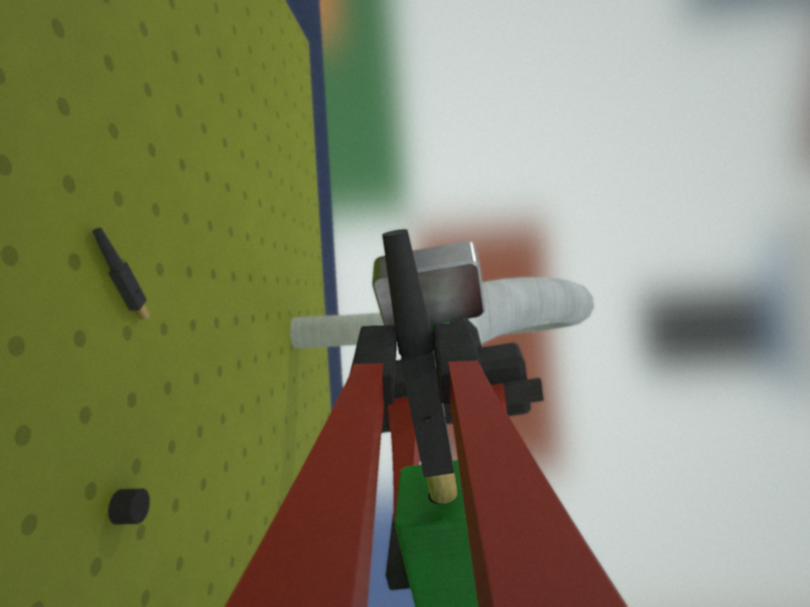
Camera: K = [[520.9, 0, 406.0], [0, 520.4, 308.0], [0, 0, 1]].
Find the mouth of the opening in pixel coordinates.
(441,494)
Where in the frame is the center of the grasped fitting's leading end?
(444,494)
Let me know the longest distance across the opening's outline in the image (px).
27 px
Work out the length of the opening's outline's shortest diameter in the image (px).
18 px
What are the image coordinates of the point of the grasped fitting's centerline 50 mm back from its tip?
(416,349)
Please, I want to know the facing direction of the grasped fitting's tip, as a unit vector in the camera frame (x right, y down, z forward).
[0.18, 0.93, 0.31]
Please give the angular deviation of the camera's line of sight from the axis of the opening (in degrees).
52°
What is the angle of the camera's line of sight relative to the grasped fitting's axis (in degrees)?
52°
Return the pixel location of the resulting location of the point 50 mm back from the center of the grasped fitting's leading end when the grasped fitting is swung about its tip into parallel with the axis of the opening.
(414,350)
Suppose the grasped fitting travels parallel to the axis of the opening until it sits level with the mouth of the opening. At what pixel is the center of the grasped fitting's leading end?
(445,504)
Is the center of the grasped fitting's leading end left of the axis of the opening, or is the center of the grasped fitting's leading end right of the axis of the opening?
Right
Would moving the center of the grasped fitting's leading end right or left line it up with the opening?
Left
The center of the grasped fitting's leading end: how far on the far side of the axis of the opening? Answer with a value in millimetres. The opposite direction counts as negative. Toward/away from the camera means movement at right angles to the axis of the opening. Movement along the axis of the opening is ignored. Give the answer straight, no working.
-5.0
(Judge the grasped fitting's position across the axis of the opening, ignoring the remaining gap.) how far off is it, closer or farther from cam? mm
closer, 5.0 mm
